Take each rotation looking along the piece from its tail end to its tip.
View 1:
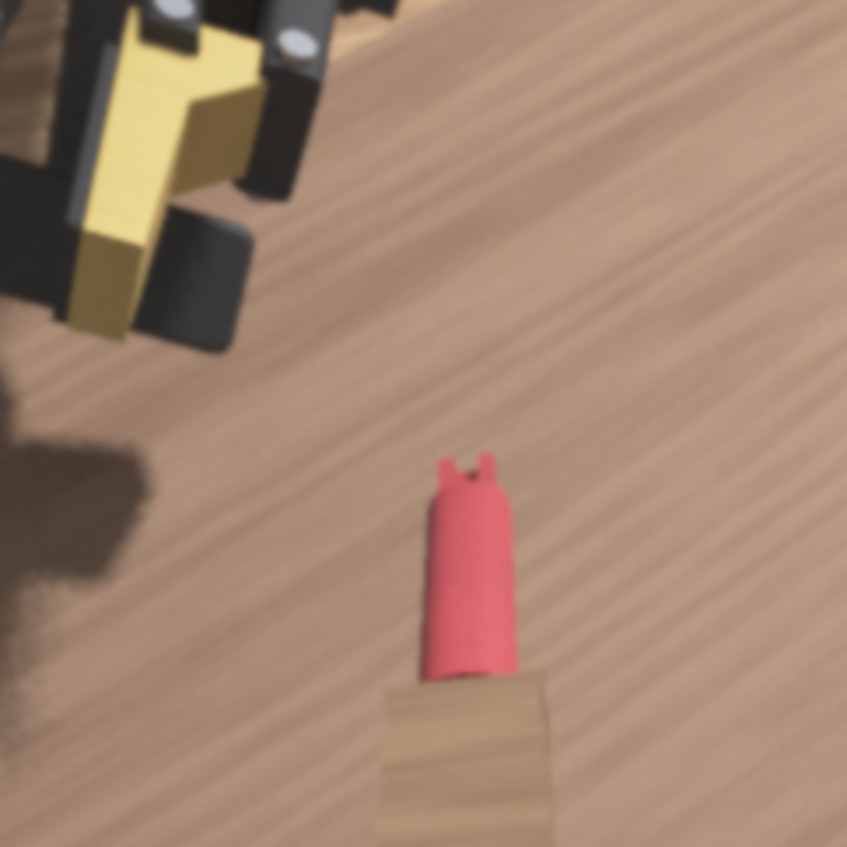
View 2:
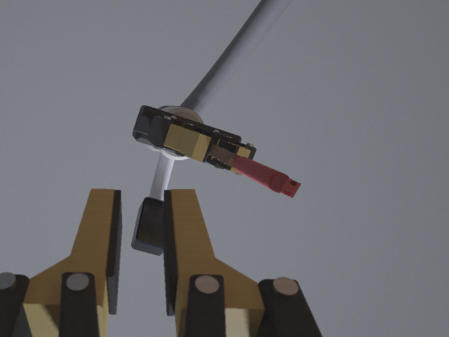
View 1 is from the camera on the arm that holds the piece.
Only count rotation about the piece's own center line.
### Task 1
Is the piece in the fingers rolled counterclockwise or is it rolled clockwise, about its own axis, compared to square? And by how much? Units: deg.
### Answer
Counterclockwise, 7 deg

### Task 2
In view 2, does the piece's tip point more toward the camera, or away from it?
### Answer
Toward
